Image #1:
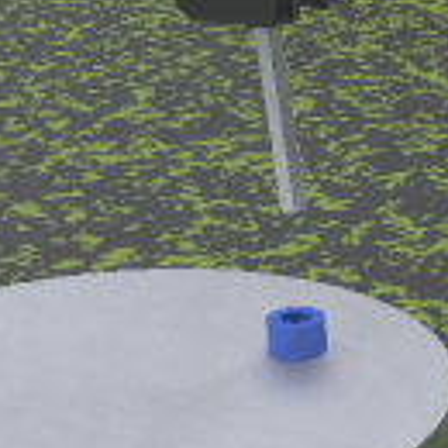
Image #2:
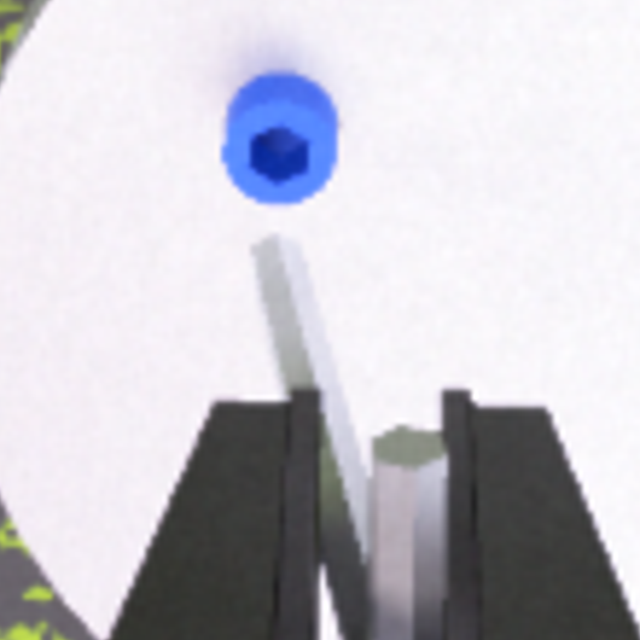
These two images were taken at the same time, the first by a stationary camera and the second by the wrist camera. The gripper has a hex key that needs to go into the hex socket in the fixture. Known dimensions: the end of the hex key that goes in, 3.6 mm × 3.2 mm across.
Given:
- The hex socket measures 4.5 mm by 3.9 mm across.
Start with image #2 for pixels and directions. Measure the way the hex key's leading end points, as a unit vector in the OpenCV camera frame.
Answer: [-0.17, -0.31, 0.93]
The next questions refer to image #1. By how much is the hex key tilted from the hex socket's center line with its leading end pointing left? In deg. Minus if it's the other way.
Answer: -6
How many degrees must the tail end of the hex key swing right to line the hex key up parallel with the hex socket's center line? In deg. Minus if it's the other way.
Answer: 6
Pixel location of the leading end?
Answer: [294, 206]
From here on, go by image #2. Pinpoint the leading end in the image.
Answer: [275, 256]
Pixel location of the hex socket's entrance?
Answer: [279, 154]
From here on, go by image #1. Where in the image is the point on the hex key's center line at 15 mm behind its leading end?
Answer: [278, 97]
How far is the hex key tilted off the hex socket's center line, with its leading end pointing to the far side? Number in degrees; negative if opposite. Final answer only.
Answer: 8
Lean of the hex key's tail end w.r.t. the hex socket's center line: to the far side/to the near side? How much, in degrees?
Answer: 8° to the near side
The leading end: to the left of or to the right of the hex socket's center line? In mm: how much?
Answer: 0 mm
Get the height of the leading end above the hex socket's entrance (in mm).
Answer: 15
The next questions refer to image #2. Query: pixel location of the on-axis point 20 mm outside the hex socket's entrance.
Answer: [265, 311]
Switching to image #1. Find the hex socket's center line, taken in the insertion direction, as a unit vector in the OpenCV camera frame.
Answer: [0.02, 0.98, 0.18]
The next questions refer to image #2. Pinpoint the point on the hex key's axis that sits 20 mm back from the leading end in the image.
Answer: [324, 442]
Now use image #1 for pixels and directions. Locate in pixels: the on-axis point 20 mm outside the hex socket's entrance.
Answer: [290, 164]
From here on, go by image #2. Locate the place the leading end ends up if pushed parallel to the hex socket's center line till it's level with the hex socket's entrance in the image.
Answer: [284, 145]
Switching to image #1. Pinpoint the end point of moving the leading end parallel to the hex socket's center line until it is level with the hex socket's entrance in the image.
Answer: [299, 318]
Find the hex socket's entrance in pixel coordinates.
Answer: [296, 317]
